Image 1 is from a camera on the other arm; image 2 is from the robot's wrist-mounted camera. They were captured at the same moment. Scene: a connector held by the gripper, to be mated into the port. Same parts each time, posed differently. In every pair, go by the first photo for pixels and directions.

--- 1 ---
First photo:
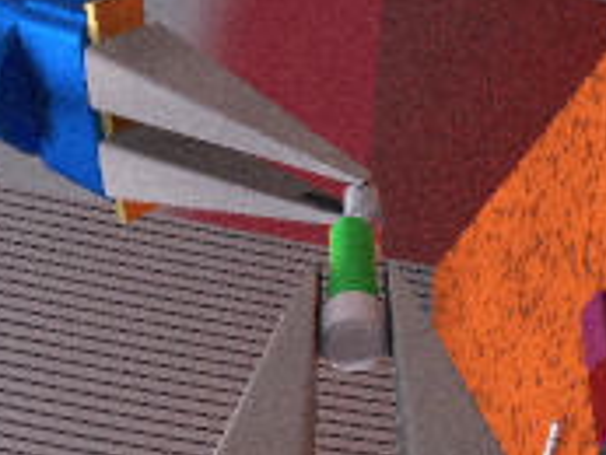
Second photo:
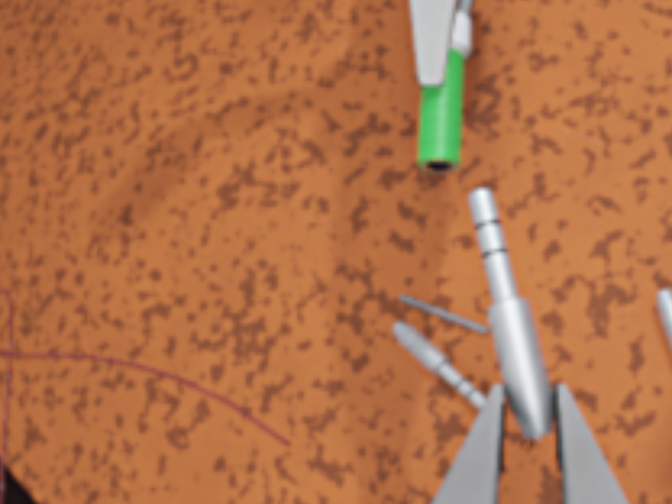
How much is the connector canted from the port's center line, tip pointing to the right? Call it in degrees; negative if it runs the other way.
1
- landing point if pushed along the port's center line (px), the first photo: [370, 269]
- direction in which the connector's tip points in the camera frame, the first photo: [0.03, 0.28, -0.96]

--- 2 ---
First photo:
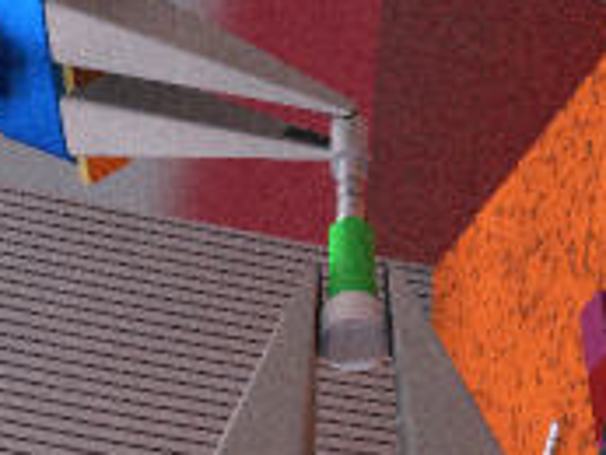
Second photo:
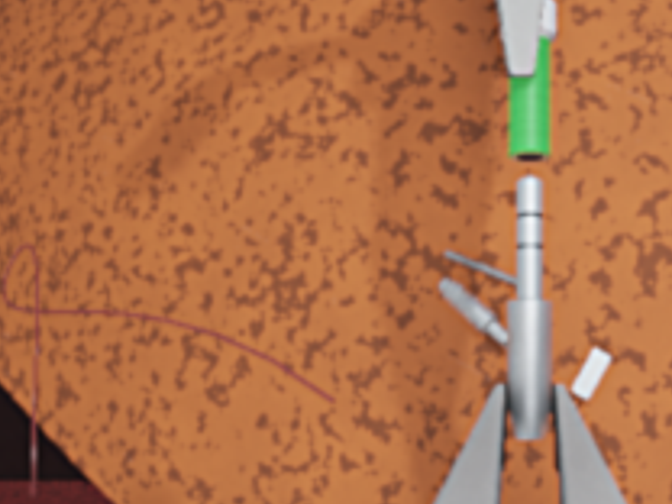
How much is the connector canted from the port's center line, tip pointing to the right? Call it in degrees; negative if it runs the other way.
0
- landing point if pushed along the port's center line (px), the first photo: [351, 234]
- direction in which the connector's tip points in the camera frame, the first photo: [0.01, 0.50, -0.86]

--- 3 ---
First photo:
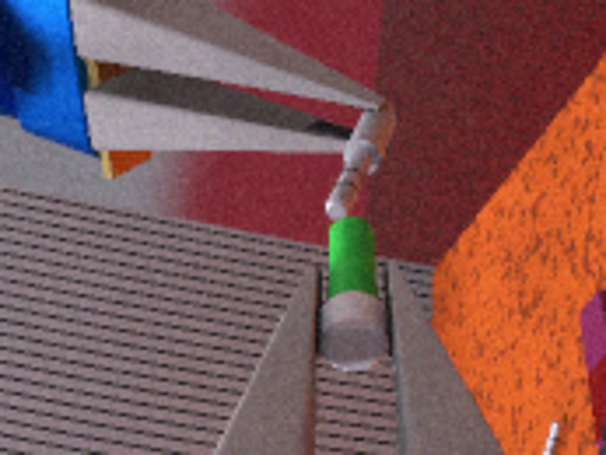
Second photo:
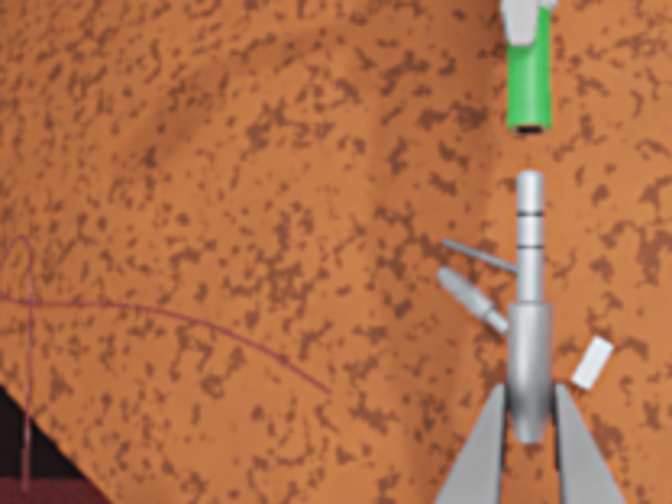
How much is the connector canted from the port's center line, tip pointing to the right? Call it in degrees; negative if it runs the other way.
-13
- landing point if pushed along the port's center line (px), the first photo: [337, 236]
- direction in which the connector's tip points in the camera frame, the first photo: [-0.21, 0.50, -0.84]

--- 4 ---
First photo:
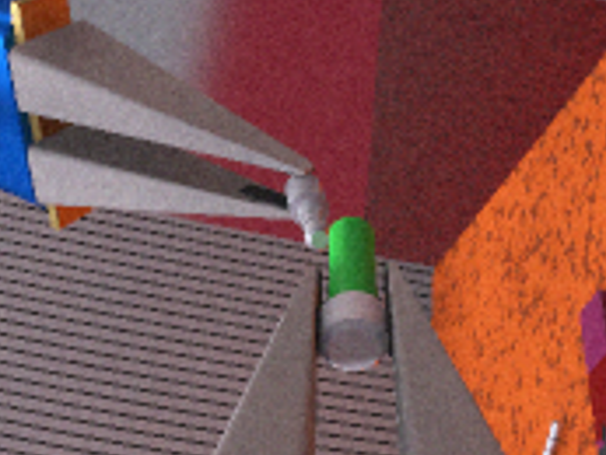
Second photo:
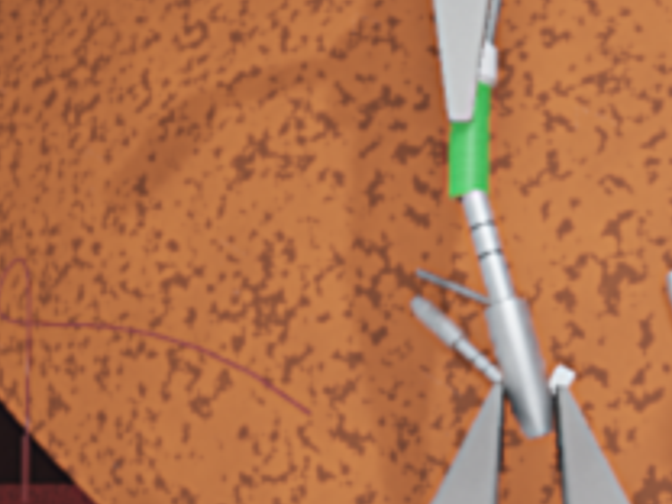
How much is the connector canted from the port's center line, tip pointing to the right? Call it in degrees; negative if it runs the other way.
6
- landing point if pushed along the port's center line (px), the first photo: [319, 241]
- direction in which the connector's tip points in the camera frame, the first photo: [0.13, 0.24, -0.96]

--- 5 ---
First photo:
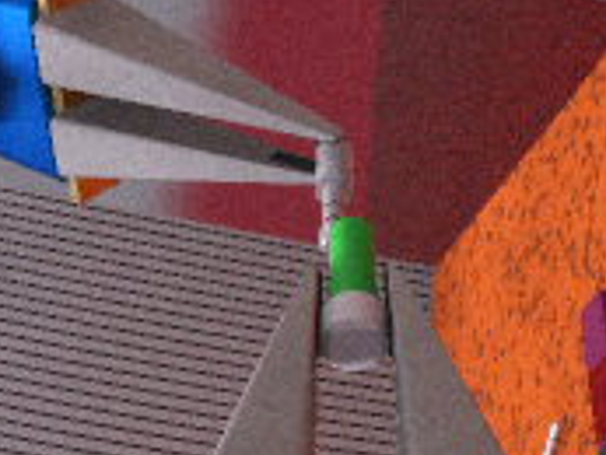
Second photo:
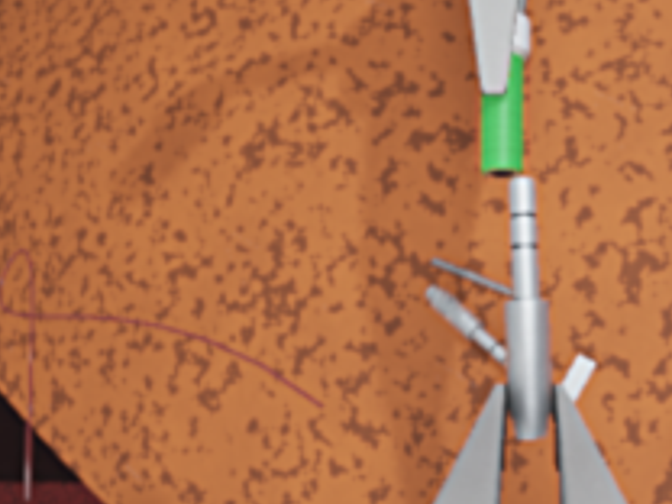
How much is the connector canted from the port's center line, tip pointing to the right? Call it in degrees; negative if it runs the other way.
0
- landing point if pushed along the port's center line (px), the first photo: [333, 253]
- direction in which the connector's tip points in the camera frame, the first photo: [0.01, 0.47, -0.88]
